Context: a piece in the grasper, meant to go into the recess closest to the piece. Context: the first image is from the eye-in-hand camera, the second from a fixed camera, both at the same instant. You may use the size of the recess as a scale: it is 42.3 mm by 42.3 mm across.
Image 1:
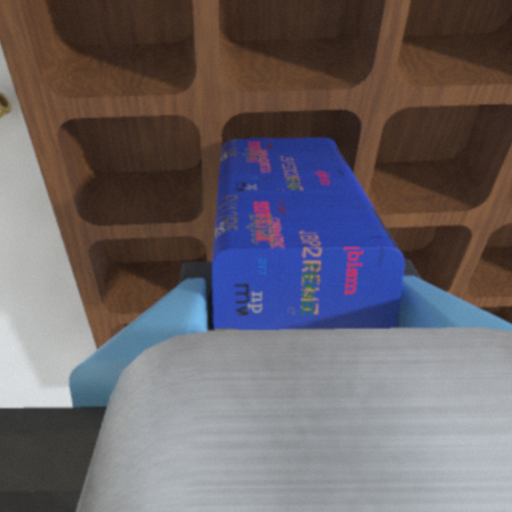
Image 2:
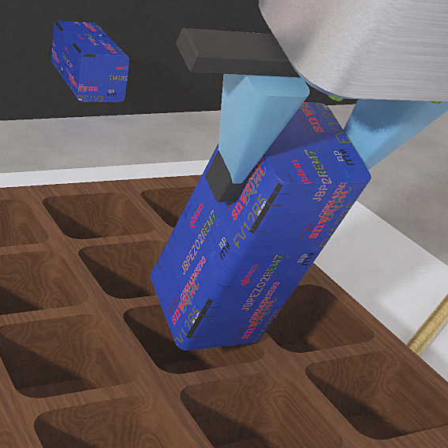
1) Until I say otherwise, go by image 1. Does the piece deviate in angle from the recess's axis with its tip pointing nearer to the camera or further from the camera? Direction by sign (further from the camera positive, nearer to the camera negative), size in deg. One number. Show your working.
If it were straight, the piece would be seen about 41° from end-on
It's seen about 18° from end-on
Its rear end leans 41 - 18 = 23° nearer to the camera, so its tip points further from the camera
So: 23
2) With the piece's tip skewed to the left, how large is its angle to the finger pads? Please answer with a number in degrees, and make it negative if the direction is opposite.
0
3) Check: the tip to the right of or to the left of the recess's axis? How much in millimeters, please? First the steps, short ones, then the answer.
Tip at (277, 194), recess at (288, 169)
Gap along the axis ≈ 9.8 mm
Pushed straight in, it lands at (274, 174)
Its miss has a component of 14.6 px to the left
Scale that way ≈ 3.15 px/mm
Offset = 14.6 / 3.15 = 4.6 mm
So: 4.6 mm left
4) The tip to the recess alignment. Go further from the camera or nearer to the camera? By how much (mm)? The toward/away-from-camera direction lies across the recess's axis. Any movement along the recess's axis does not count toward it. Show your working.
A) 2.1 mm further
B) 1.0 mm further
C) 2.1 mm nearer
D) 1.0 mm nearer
Image 1: tip at (277, 194), recess at (288, 169)
Image 2: tip at (205, 306), recess at (192, 333)
Let g be the gap along the axis, d the offset away from image 1's camera, and s the offset to the right in image 1
s ≈ -4.6 mm
In image 1 it looks 6.9 mm out along the axis: 0.63 g + 0.77 d + 0.01 s = 6.9
In image 2 it looks 2.8 mm across the axis (right is positive): -0.67 d - 0.75 s = 2.8
Solving: g = 9.8 mm, d = 1.0 mm
So: D
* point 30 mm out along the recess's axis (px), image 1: (300, 236)
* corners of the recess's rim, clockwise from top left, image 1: (221, 113), (365, 108), (345, 216), (223, 221)
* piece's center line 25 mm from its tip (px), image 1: (283, 222)
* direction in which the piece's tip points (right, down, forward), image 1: [0.00, -0.49, 0.87]
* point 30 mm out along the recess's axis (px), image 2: (204, 260)
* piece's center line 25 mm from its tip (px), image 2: (230, 263)
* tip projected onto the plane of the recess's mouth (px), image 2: (201, 329)
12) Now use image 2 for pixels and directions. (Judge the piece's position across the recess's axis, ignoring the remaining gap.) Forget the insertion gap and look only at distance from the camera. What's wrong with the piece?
Too far from the camera.
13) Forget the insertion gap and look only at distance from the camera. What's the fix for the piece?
Move it toward the camera.
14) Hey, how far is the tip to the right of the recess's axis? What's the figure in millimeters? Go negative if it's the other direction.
2.8
